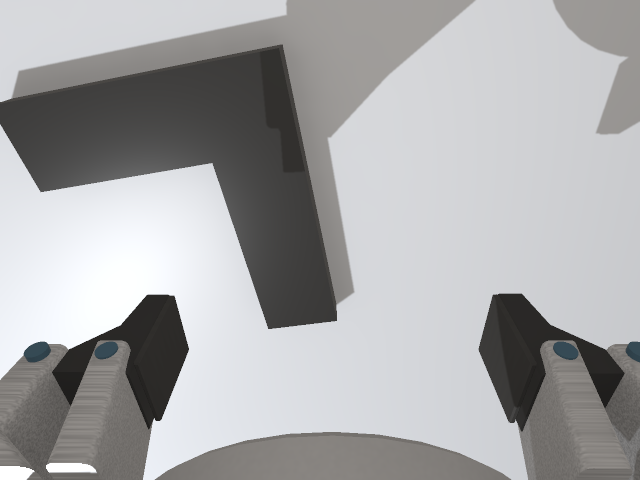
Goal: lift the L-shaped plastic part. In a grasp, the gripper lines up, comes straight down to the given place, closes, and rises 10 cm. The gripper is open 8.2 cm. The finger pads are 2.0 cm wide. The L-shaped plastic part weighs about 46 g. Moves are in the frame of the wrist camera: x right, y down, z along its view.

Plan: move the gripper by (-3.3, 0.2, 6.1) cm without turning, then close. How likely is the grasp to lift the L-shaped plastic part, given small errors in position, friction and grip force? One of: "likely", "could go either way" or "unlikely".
likely
